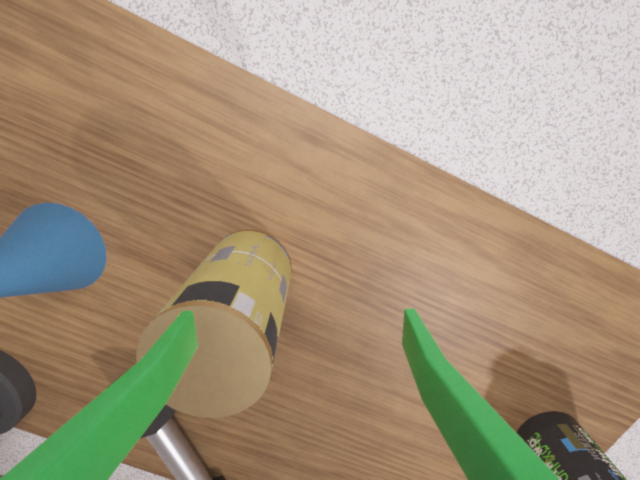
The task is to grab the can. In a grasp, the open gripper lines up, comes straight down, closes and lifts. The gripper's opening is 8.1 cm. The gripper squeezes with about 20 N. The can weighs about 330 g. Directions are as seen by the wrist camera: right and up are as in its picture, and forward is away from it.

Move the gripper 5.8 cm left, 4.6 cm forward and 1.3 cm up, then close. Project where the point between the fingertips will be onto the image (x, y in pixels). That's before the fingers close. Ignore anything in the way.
[193, 282]

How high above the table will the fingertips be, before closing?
10.0 cm

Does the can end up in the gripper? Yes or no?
No

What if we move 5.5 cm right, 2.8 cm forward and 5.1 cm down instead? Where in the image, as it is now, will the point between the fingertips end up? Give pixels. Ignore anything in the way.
[420, 421]

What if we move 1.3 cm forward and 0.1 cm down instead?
[300, 322]

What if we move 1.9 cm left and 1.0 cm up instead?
[249, 302]

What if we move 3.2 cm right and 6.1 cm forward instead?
[361, 301]
